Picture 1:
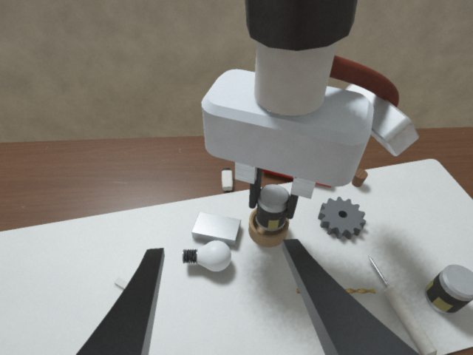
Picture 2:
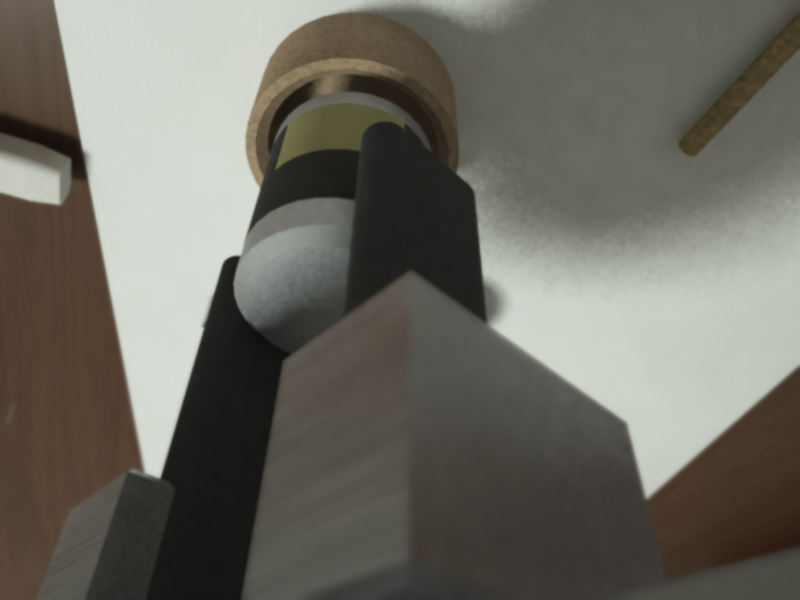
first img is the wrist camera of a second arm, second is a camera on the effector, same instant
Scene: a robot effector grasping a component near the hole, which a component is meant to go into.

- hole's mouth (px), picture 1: [269, 220]
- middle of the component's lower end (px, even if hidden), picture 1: [270, 219]
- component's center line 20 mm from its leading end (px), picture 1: [272, 207]
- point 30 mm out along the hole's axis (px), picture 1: [271, 202]
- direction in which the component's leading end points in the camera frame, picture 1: [-0.02, 0.68, 0.74]
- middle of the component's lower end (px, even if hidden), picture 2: [354, 158]
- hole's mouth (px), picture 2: [352, 159]
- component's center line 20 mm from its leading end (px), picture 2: [344, 227]
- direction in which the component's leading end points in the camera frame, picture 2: [0.03, -0.73, 0.68]
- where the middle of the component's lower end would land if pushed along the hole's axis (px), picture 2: [354, 154]
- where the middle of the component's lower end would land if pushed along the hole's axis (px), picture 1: [270, 220]
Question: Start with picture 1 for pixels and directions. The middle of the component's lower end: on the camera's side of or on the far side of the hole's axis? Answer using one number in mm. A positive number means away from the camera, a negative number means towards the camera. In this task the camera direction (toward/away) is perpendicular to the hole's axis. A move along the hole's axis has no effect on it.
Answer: 0.2
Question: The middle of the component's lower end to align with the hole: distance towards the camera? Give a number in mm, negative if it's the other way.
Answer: 0.2
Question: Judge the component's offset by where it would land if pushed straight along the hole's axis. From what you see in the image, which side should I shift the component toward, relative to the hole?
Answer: The left
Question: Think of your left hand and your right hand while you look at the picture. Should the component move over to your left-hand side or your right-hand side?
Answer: It should move over to the left-hand side.
